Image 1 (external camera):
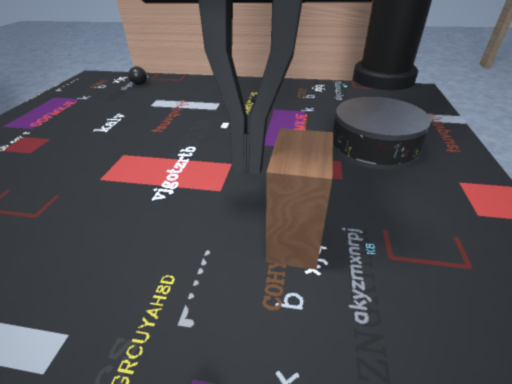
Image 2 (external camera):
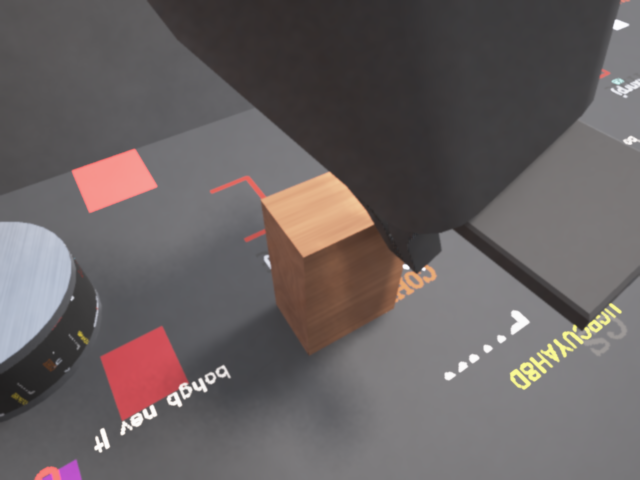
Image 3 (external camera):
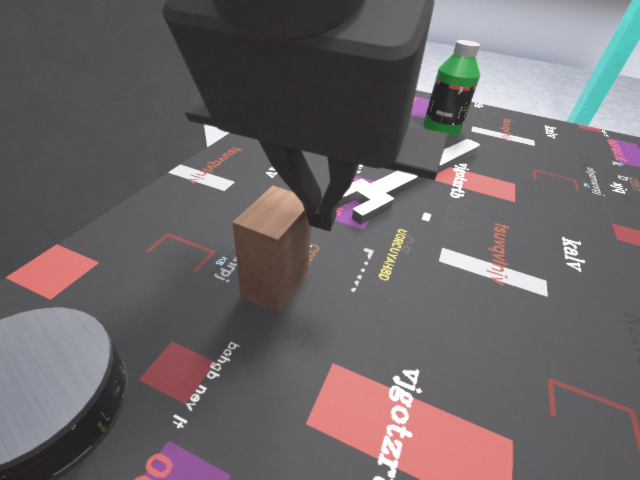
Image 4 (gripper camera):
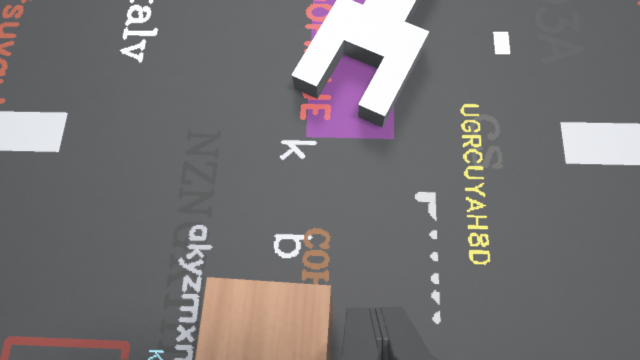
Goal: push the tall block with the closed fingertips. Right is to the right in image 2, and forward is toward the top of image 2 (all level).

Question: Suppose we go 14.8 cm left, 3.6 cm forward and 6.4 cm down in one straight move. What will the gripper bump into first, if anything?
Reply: The tall block
